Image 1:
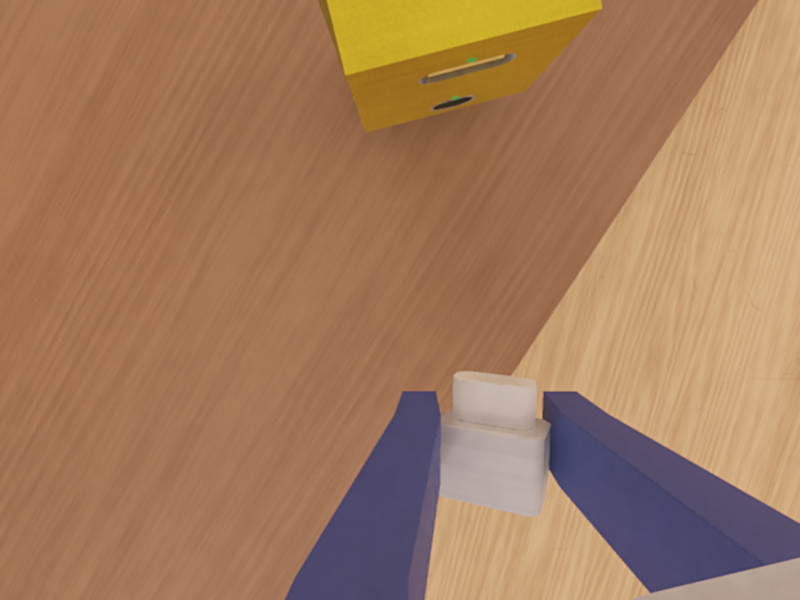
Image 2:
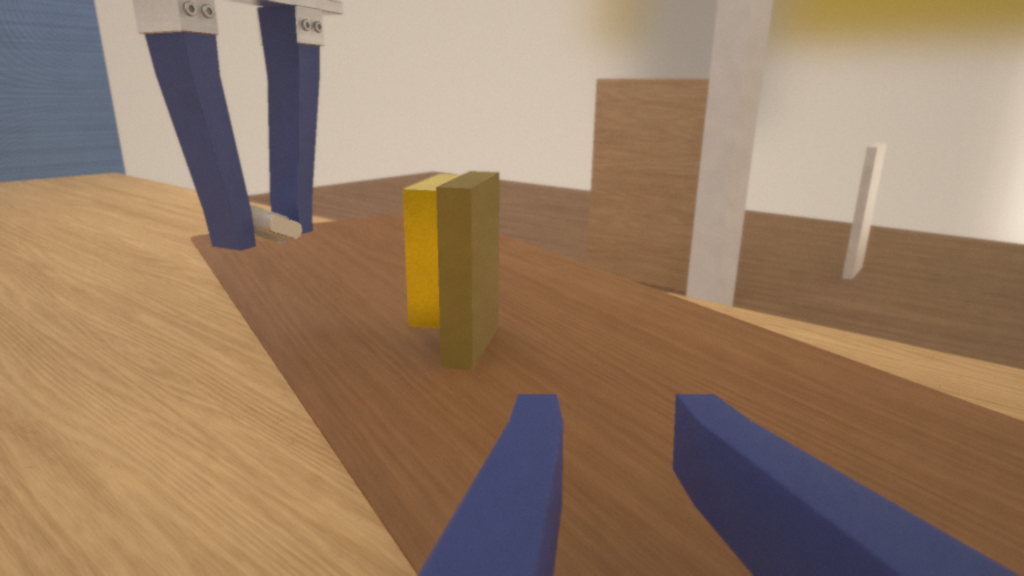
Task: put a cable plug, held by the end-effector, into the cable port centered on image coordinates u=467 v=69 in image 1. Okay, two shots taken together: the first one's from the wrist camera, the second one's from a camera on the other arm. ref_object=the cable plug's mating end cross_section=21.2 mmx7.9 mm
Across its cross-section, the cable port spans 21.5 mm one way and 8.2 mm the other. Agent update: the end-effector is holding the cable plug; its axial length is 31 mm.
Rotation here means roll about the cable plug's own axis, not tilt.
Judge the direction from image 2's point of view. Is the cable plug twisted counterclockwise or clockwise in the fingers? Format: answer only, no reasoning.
Clockwise

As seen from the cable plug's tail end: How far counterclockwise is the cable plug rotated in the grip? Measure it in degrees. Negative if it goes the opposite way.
24

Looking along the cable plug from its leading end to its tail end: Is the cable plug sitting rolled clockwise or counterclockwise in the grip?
Clockwise
